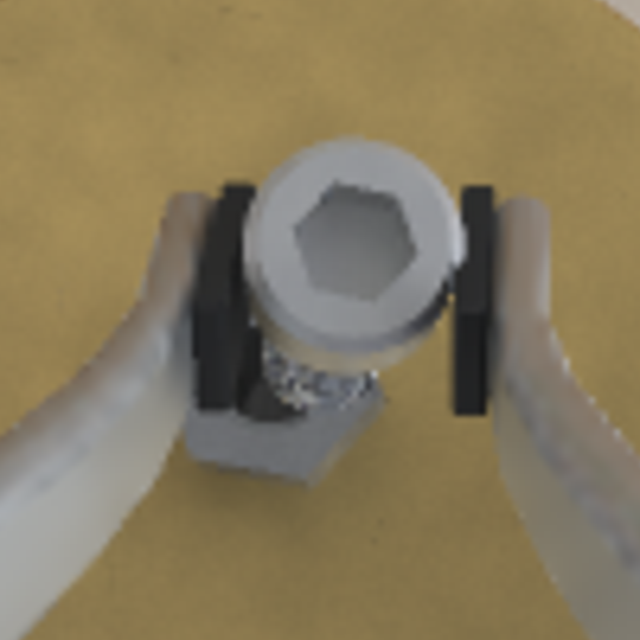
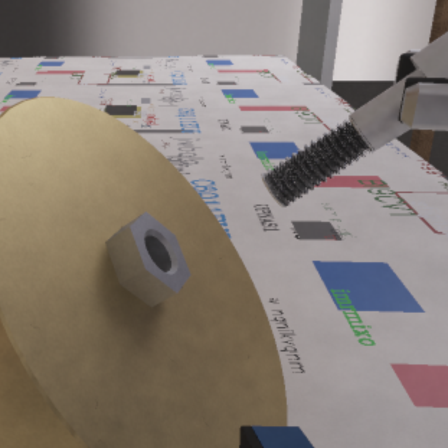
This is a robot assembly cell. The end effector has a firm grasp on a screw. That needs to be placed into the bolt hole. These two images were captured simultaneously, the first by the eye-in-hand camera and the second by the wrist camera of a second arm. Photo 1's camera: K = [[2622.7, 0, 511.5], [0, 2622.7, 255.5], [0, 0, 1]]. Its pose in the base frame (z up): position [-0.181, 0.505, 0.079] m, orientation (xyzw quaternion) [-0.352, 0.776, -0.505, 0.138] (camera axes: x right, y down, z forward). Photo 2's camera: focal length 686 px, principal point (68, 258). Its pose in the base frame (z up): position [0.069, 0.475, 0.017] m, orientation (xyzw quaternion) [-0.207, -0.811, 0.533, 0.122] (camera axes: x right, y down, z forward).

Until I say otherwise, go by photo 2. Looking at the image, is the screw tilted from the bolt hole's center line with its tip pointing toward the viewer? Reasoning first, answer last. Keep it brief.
If it were straight, the screw would be seen about 72° from end-on
It's seen about 80° from end-on
Its rear end leans 80 - 72 = 8° away from the viewer, so its tip points toward the viewer
Final answer: yes

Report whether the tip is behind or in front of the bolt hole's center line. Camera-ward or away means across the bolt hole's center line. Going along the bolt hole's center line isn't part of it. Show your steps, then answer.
Tip at (272, 191), bolt hole at (161, 251)
Gap along the axis ≈ 28.6 mm
Pushed straight in, it lands at (177, 248)
Its miss has a component of 15.3 px away from the viewer
Scale that way ≈ 1.83 px/mm
Offset = 15.3 / 1.83 = 8.4 mm
Final answer: behind

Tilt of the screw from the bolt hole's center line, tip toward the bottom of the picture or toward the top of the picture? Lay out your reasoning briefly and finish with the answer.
Tip at (272, 191)
20 mm back along its center line: (351, 140)
If it were straight, that would be at (352, 143)
The difference has a component of 3.7 px toward the top of the picture
At about 4.6 px/mm, that's 3.7 / 4.6 = 0.8 mm
Its rear end leans asin(0.8 / 20) = 2° that way, so its tip points toward the bottom of the picture
Final answer: down
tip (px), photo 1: (320, 359)
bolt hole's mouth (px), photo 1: (268, 369)
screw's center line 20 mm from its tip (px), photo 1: (333, 316)
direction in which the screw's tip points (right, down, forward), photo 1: [-0.12, 0.21, 0.97]
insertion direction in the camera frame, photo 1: [0.01, 0.21, 0.98]
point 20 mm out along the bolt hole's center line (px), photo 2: (227, 211)
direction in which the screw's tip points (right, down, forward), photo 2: [-0.72, 0.52, 0.46]
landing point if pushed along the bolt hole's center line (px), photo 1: (344, 410)

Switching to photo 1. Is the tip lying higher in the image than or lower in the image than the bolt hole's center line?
lower

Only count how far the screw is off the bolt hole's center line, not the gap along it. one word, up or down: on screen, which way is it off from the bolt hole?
down

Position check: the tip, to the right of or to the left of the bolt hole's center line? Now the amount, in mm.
7.5 mm right
